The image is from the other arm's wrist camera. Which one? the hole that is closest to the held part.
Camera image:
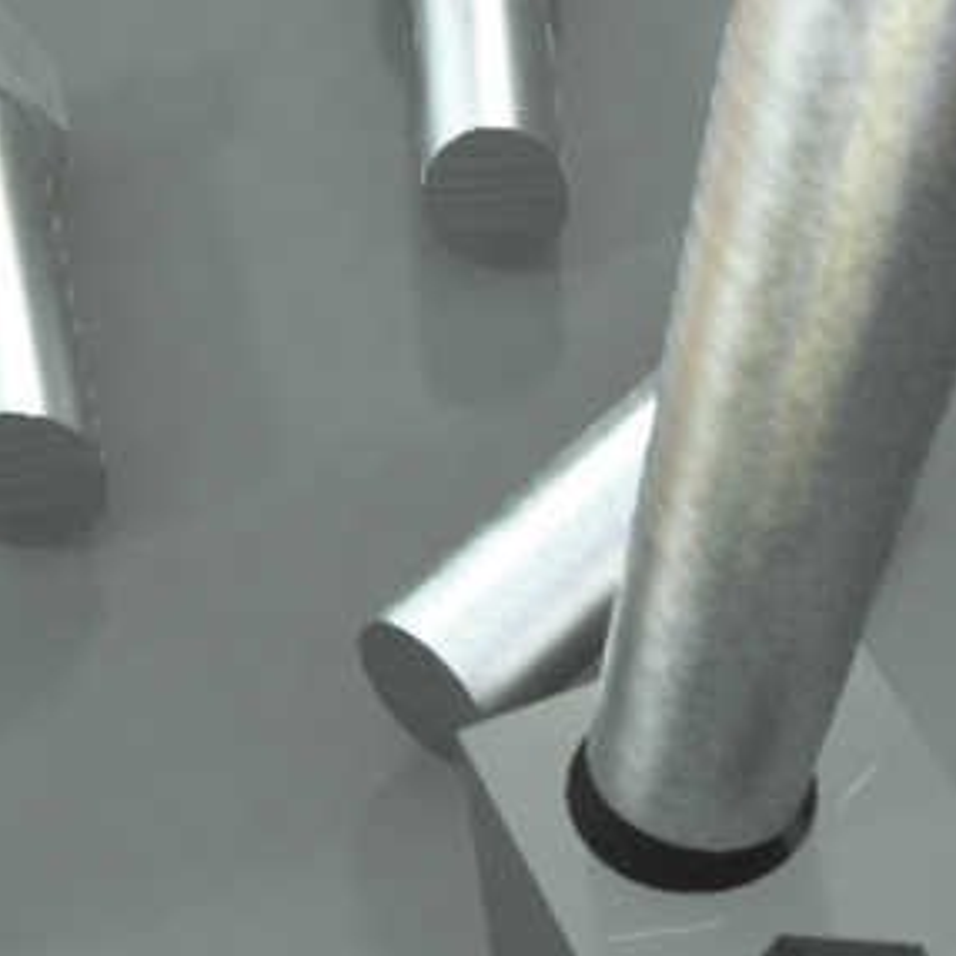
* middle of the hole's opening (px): (691, 788)
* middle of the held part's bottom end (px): (697, 764)
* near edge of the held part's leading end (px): (695, 848)
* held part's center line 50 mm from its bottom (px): (791, 430)
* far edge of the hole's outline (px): (697, 690)
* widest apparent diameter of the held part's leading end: 223 px
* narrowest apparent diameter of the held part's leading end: 159 px
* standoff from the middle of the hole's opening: 4.1 mm
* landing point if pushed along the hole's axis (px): (696, 784)
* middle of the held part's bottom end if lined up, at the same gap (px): (692, 769)
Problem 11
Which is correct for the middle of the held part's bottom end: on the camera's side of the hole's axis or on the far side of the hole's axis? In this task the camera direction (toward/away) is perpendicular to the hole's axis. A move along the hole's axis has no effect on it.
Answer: far side
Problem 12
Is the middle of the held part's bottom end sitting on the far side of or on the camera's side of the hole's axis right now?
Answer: far side
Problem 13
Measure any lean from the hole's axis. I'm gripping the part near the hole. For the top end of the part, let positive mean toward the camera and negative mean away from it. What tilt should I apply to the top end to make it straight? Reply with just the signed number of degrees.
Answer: 6
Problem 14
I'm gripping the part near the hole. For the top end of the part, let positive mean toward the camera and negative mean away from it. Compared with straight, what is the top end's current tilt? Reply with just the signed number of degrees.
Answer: -6
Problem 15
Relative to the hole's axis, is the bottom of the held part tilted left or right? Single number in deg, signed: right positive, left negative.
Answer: -9
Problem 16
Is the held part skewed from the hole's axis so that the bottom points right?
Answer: no
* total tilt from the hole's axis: 11°
